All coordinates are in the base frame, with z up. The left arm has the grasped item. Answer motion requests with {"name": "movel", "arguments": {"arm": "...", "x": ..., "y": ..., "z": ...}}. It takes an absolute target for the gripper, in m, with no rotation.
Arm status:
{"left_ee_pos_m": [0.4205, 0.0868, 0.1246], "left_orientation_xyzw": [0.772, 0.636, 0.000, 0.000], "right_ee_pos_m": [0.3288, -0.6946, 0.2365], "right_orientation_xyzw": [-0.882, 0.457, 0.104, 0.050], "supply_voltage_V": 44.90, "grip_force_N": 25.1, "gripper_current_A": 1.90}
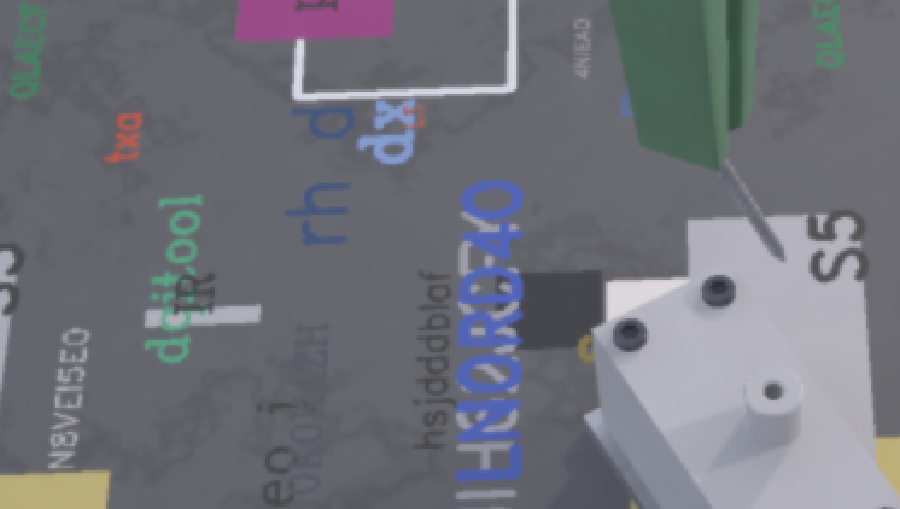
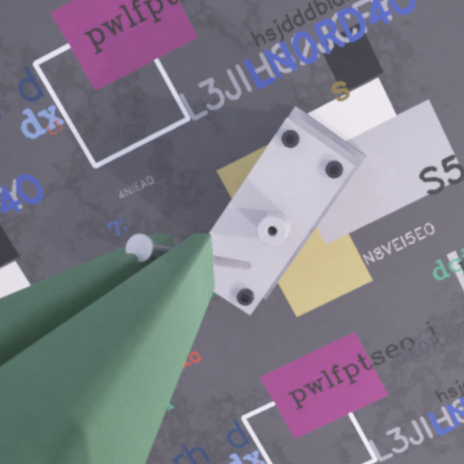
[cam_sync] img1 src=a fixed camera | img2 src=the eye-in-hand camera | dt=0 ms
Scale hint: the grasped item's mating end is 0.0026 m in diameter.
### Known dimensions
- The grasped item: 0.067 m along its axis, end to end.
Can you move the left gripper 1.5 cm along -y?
{"name": "movel", "arguments": {"arm": "left", "x": 0.4205, "y": 0.0718, "z": 0.1246}}
